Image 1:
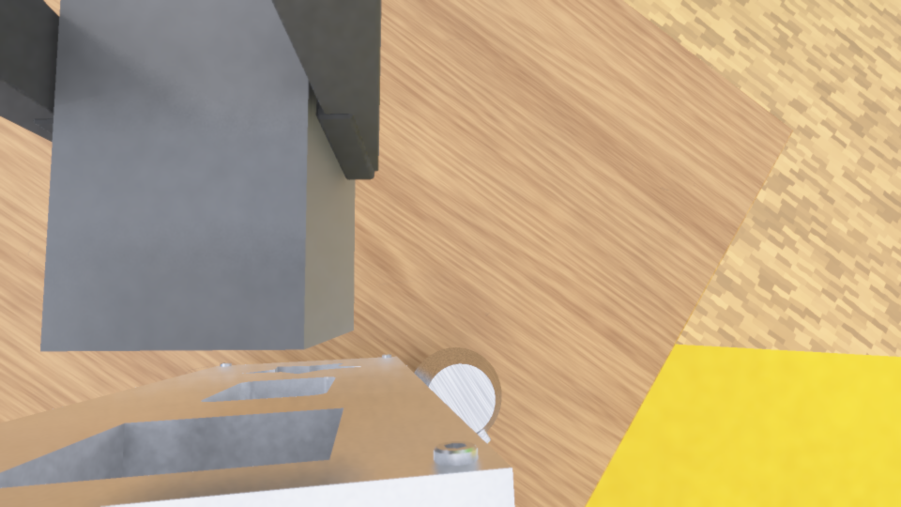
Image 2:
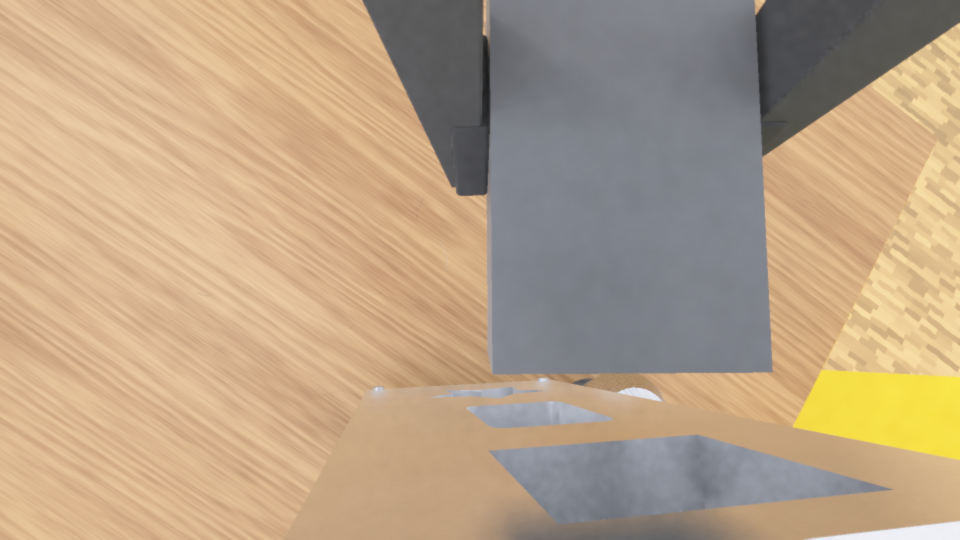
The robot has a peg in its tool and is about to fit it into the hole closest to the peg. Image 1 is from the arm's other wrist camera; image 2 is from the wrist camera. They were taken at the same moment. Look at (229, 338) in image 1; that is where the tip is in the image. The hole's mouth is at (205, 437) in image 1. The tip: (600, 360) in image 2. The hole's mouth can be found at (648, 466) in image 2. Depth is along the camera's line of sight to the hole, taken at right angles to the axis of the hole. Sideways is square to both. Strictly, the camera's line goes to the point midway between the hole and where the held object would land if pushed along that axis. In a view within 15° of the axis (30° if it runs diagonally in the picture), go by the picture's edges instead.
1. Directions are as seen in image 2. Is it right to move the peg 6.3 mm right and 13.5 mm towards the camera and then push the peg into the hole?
No. Swing the peg's rear end 3° left and 3° away from the camera, pivoting on its tip. Twist it 9° counterclockwise, as seen from its rear end. Then make that move, and push it straight in.
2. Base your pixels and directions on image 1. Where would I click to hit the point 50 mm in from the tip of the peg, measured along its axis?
(236, 87)
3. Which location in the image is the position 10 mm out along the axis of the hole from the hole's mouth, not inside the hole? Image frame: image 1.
(207, 373)
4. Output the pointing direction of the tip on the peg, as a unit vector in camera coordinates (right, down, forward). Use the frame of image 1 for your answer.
[0.01, 1.00, -0.08]
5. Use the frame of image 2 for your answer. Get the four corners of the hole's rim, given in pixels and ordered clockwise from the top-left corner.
(488, 450), (697, 434), (894, 489), (558, 524)
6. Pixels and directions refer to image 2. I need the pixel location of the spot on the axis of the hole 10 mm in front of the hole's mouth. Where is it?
(643, 398)
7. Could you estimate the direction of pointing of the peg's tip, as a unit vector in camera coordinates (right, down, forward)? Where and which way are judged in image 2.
[0.01, 1.00, -0.08]
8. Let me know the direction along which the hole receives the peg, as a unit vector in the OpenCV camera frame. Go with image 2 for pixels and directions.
[0.04, 0.99, -0.14]
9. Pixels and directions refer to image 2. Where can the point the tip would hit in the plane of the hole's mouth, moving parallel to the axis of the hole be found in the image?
(607, 448)
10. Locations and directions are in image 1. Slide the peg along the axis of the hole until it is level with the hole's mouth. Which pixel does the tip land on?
(228, 420)
